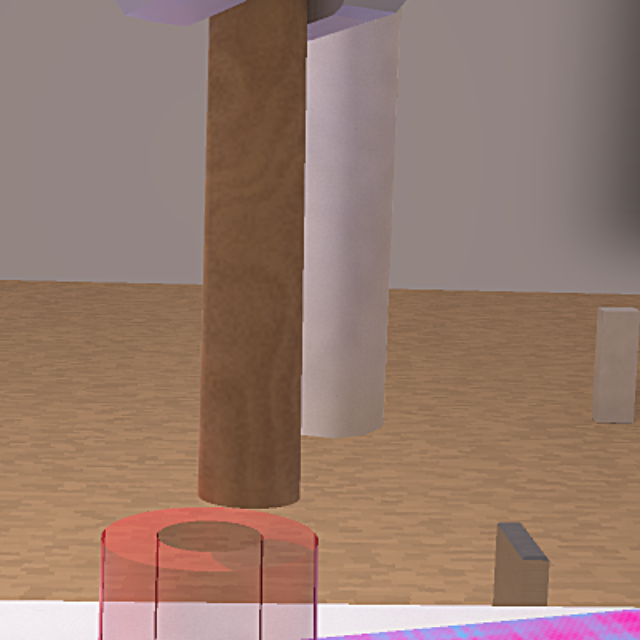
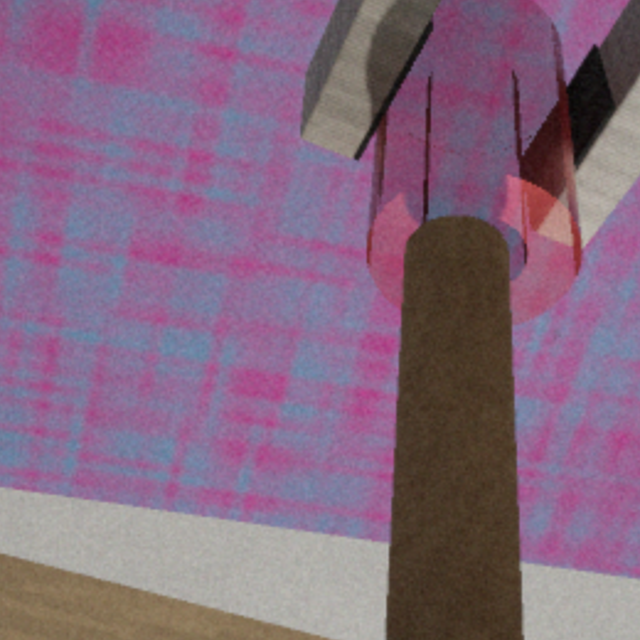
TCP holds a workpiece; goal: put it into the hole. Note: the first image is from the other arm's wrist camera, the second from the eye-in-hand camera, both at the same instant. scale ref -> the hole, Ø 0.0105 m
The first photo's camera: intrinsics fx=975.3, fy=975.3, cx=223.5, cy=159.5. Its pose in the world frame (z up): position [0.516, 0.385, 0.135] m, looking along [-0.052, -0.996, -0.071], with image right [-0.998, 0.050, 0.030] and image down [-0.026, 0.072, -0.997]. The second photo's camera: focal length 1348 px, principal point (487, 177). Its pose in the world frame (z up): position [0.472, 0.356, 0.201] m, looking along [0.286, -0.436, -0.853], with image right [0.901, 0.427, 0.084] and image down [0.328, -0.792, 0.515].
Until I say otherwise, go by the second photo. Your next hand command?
Shift the workpiece 0.0017 m to the right and 0.0045 m further from the camera. Then guide it straight in.
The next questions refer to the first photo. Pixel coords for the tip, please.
(248, 495)
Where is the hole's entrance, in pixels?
(210, 535)
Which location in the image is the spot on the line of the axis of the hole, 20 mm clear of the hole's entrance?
(214, 330)
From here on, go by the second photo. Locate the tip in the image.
(456, 254)
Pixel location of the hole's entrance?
(474, 255)
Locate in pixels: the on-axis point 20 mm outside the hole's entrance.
(476, 411)
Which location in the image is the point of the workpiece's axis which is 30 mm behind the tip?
(455, 520)
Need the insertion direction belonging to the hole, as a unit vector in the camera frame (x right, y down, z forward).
[-0.01, -0.63, 0.77]
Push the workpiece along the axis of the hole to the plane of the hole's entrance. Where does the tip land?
(456, 221)
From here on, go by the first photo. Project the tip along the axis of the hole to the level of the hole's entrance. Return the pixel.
(247, 546)
